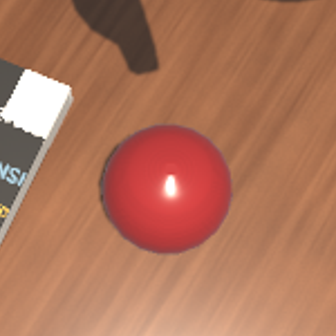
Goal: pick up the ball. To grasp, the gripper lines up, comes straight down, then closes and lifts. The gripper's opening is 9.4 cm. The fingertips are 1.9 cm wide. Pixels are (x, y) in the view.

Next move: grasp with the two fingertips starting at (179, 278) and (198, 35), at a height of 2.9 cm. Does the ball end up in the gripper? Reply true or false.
true
